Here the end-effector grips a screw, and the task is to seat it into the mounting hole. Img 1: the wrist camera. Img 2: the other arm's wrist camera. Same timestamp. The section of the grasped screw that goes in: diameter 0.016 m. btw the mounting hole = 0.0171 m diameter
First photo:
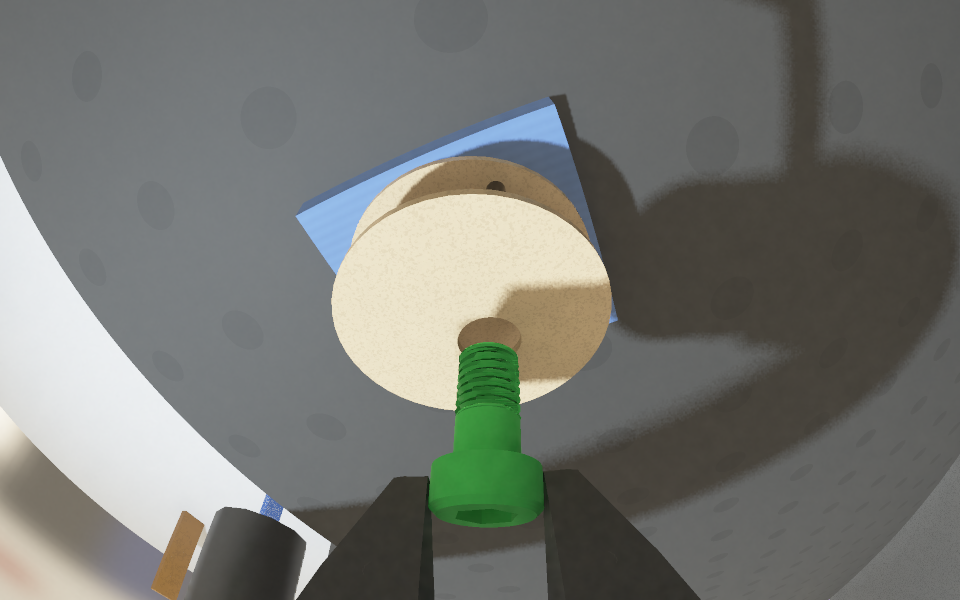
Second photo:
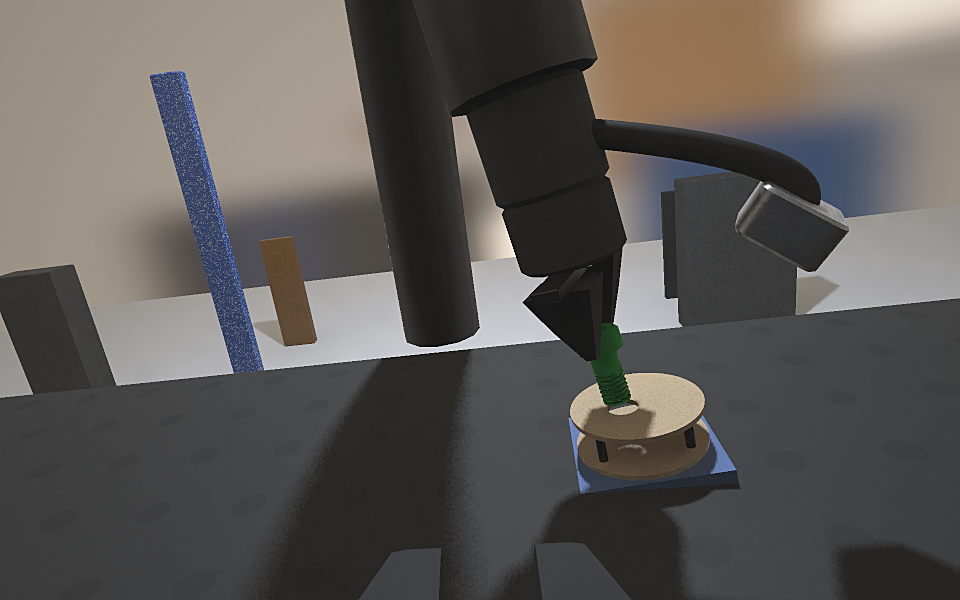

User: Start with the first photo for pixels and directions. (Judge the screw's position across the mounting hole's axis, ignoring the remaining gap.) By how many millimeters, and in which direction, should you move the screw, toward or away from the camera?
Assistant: 2 mm toward the camera

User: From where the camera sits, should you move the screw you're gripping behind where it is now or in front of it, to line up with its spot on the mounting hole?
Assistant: In front

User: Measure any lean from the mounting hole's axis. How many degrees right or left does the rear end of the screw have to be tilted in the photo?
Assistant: 4° right.

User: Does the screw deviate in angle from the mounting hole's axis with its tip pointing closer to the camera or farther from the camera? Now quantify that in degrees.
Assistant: Closer, 8°
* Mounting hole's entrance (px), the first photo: (489,341)
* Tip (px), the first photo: (488,358)
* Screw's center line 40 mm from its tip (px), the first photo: (486,509)
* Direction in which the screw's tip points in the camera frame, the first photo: [0.02, -0.73, 0.68]
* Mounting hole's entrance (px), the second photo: (622,406)
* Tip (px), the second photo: (617,400)
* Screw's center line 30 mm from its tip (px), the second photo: (601,350)
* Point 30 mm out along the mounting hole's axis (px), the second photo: (614,357)
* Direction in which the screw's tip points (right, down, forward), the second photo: [0.33, 0.93, 0.16]
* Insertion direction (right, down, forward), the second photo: [0.23, 0.93, 0.28]
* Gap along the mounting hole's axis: 0.4 cm
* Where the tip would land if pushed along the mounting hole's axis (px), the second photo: (618,406)
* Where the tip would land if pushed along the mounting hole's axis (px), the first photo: (488,347)

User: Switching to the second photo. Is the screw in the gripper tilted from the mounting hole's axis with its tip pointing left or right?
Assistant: Right
